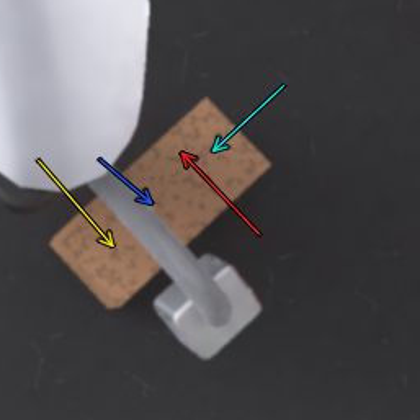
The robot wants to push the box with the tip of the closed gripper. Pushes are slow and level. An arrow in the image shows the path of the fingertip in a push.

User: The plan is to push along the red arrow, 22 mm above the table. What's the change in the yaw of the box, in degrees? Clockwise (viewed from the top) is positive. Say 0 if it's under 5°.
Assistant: -36
